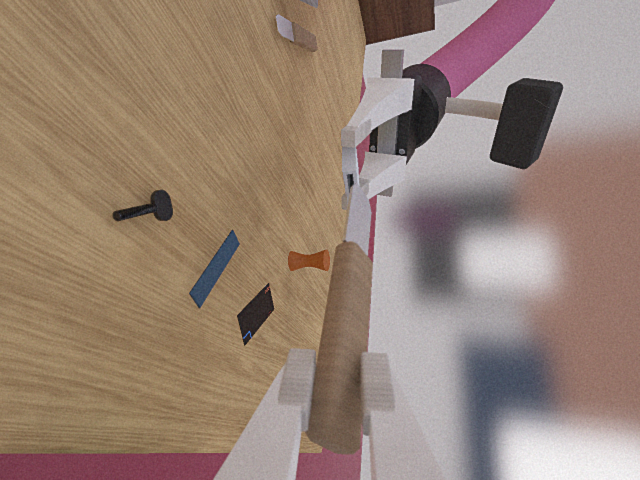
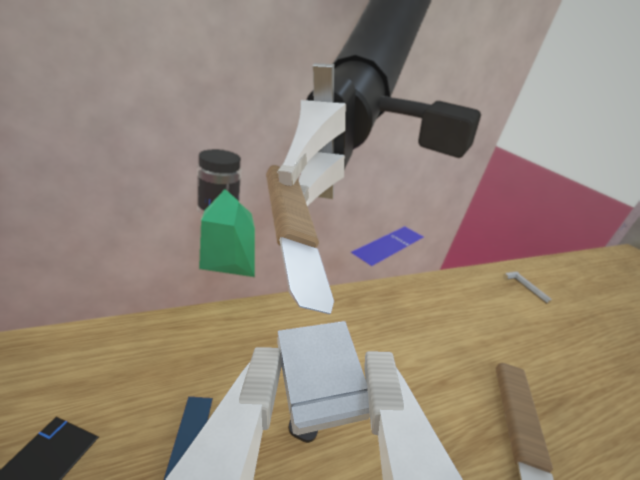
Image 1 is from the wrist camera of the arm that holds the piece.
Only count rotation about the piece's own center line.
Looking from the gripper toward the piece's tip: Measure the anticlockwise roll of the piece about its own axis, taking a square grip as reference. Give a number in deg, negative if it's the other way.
32
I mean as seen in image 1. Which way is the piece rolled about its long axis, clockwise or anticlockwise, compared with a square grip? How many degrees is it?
32° anticlockwise
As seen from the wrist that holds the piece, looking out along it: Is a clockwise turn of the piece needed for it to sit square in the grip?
Yes
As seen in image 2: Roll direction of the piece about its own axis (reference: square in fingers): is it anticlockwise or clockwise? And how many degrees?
32° clockwise
